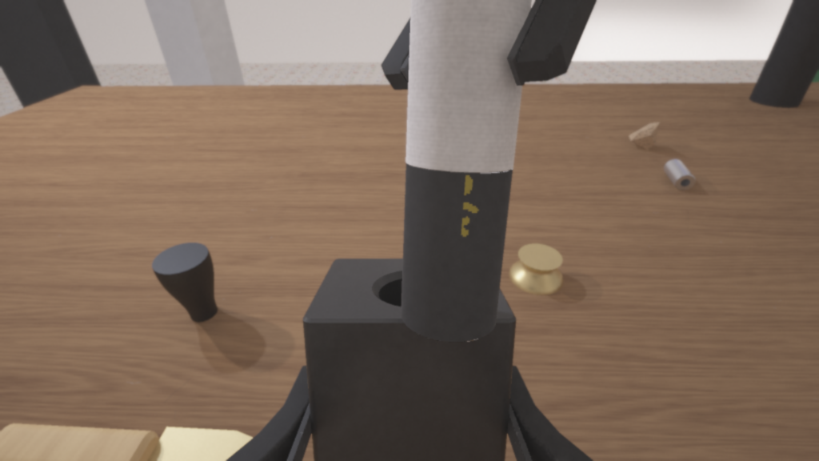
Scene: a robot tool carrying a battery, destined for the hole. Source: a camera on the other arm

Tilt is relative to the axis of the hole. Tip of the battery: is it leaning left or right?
Left.

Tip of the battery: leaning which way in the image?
Left

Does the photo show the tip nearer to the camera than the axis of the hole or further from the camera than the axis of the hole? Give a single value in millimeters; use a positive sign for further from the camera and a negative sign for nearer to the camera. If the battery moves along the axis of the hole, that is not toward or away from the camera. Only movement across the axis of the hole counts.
-17.0

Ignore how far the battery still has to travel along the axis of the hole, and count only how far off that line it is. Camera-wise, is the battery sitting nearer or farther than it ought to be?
nearer

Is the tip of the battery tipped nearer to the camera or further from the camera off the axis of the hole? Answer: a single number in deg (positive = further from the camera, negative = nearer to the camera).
1

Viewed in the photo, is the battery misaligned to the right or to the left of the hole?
Right

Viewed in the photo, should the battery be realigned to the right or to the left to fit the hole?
Left
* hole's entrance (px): (420, 286)
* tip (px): (448, 317)
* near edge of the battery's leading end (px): (449, 343)
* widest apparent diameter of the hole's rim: 84 px
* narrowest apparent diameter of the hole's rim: 34 px
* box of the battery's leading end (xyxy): [401, 296, 495, 343]
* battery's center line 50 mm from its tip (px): (468, 34)
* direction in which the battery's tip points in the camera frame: [-0.04, 0.96, 0.29]
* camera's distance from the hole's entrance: 9.6 cm
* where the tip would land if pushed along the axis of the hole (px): (447, 322)
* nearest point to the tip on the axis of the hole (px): (420, 282)
